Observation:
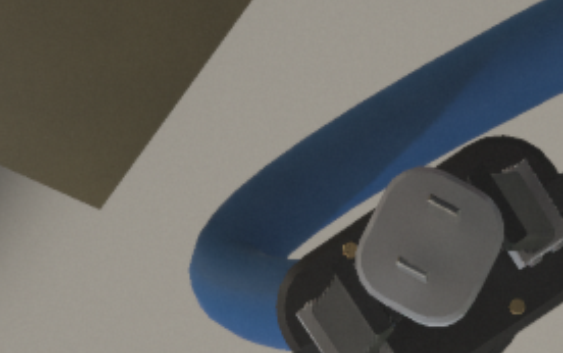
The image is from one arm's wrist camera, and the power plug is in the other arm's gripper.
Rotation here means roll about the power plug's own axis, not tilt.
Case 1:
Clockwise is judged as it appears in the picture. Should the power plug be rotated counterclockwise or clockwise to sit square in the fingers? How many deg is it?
29.3 degrees clockwise

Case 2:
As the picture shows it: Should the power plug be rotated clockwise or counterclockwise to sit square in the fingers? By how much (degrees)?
29.3 degrees clockwise

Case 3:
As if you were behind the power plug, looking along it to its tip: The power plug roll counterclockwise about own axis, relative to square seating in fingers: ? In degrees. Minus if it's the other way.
-29.3
